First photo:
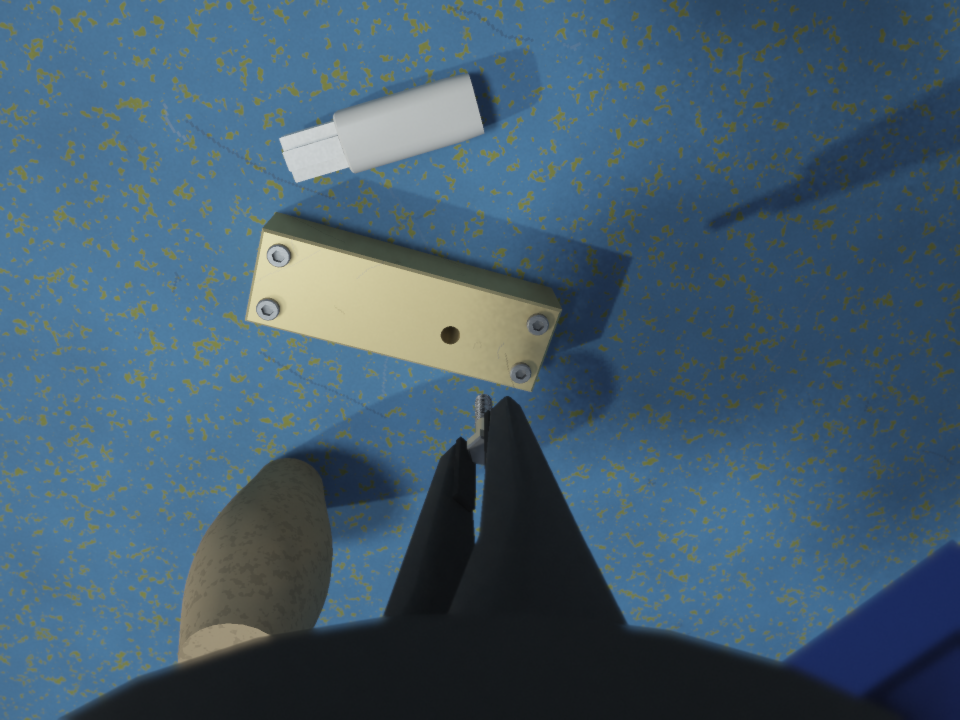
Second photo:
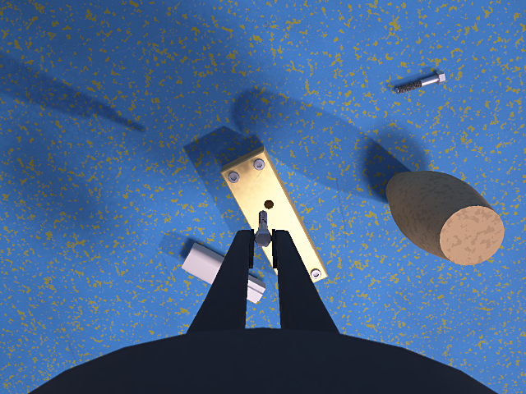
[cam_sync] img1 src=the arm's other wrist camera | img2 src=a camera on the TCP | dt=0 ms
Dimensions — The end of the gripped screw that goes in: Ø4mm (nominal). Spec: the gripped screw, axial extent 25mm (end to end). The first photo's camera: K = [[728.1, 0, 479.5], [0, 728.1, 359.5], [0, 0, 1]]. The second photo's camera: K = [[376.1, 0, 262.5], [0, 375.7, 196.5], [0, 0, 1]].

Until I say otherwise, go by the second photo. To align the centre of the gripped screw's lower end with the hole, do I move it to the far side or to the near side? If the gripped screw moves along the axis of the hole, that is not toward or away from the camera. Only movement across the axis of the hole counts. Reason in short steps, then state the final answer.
The second photo: leading end at (263, 214), hole at (268, 204)
The first photo: leading end at (483, 401), hole at (450, 335)
Let g be the gap along the axis, d the offset away from the second photo's camera, and s the offset to the right in the second photo
s ≈ -3.0 mm
In the second photo it looks 4.2 mm out along the axis: 0.29 g + 0.96 d + 0.02 s = 4.2
In the first photo it looks 15.6 mm out along the axis: 0.37 g - 0.66 d + 0.65 s = 15.6
Solving: g = 36.0 mm, d = -6.4 mm
Final answer: Far side
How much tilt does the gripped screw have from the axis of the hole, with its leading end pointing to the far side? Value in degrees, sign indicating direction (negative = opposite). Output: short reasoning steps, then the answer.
If it were straight, the gripped screw would be seen about 18° from end-on
It's seen about 23° from end-on
Its rear end leans 23 - 18 = 5° to the far side, so its leading end points to the near side
Final answer: -5
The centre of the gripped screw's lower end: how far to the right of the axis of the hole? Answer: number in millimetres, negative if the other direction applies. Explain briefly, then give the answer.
Leading end at (263, 214), hole at (268, 204)
Gap along the axis ≈ 36.0 mm
Pushed straight in, it lands at (263, 193)
Its miss has a component of 5.5 px left
Scale that way ≈ 1.86 px/mm
Offset = 5.5 / 1.86 = 3.0 mm
Final answer: -3.0
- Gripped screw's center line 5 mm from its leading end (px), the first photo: (483, 410)
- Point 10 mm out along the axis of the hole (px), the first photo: (451, 349)
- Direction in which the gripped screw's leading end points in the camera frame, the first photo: [0.00, -0.35, 0.94]
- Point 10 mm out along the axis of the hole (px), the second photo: (269, 209)
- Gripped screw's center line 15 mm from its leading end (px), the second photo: (263, 228)
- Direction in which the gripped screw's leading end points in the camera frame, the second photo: [0.00, -0.35, 0.94]
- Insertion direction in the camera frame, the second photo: [0.00, -0.27, 0.96]
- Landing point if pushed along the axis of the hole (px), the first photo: (474, 341)
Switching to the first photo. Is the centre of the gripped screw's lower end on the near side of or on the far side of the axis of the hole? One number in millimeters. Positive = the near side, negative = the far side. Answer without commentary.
-2.7
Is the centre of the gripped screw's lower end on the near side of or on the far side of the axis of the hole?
Far side
